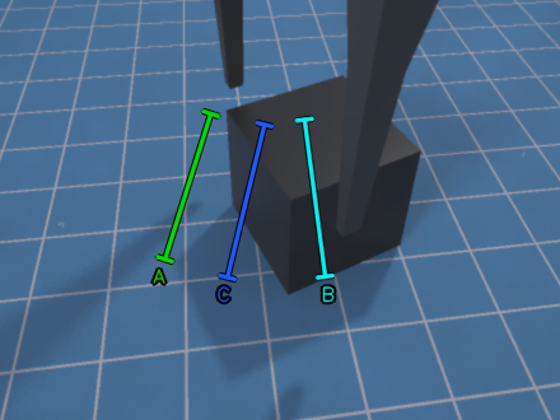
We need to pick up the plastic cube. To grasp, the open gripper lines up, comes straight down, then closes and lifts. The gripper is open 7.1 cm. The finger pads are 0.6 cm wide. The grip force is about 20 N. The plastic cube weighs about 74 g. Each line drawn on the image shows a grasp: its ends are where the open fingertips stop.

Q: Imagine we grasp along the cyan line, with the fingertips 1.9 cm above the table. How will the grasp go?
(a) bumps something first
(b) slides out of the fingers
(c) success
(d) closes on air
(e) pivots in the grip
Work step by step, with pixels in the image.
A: Open fingertips: (304, 119) and (325, 276)
Way in: clear.
The fingers overlap it by 2.5 cm from their tips.
Width at the pads: 5.0 cm
Once gripped, the pads press on it about 25° from head-on.
Weight: about 74 g
Center of mass: (316, 180), 0.1 cm horizontally from the middle of where it's gripped
The pads can hold that.
Answer: c
